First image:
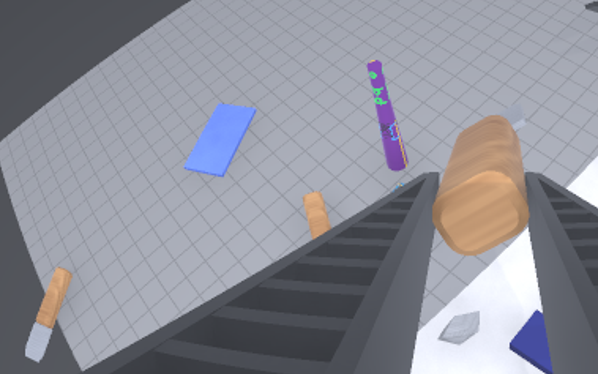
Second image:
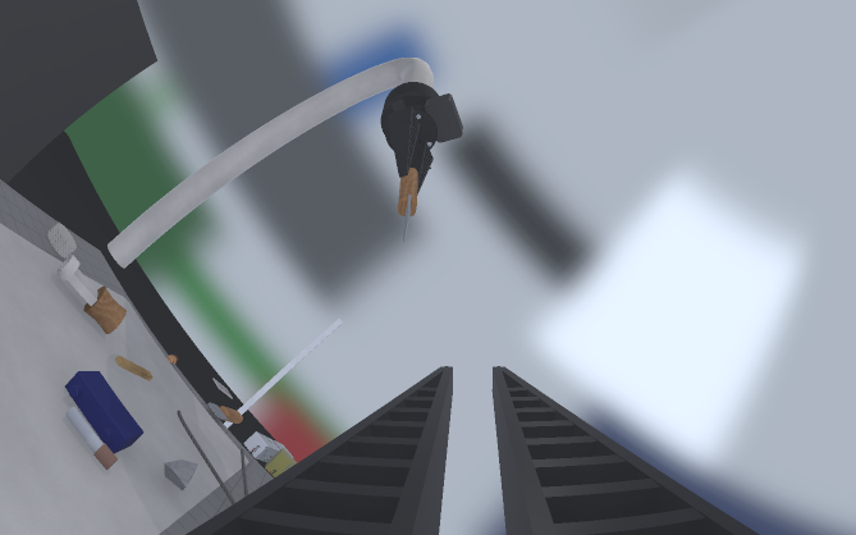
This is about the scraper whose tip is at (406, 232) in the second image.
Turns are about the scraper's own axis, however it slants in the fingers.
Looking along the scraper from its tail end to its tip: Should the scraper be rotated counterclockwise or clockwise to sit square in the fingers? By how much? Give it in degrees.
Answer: Clockwise, 31.0°

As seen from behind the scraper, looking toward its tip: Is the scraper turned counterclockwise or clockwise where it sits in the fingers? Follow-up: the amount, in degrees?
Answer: Counterclockwise, 31.0°

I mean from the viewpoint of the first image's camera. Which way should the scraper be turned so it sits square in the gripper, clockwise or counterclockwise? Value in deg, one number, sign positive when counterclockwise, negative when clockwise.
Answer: -31.0
